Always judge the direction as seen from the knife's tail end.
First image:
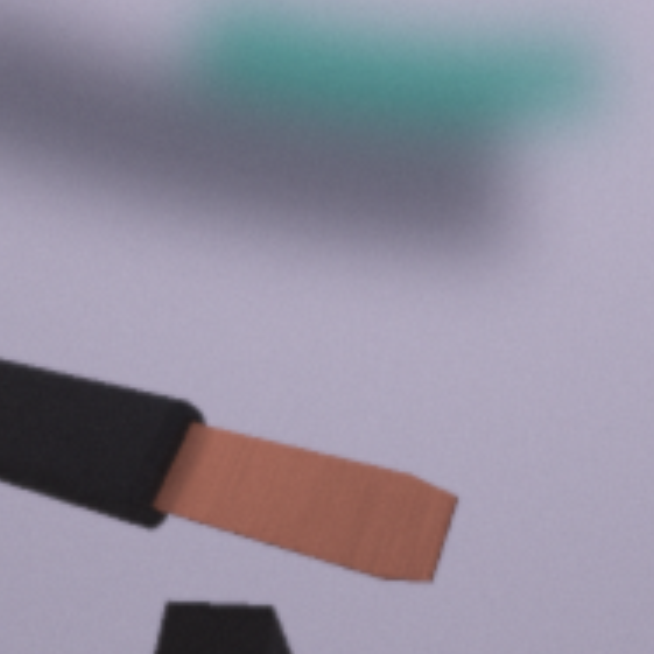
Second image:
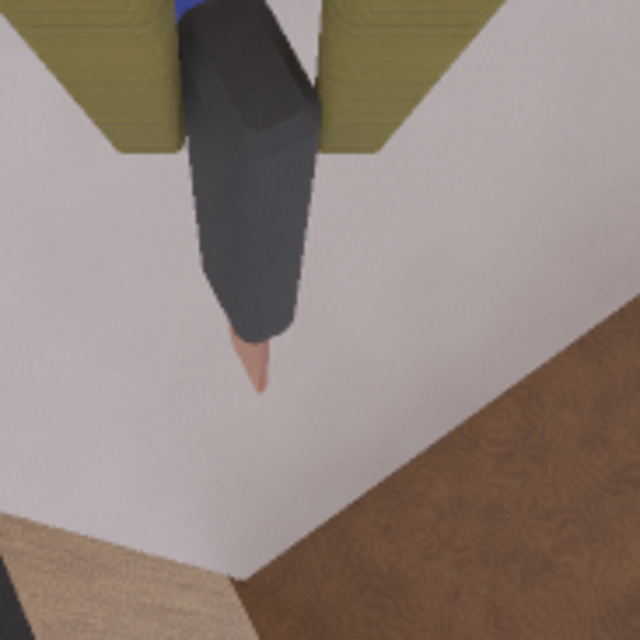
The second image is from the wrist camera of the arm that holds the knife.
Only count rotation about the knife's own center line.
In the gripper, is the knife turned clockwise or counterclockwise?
Counterclockwise
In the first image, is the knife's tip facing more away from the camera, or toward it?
Toward
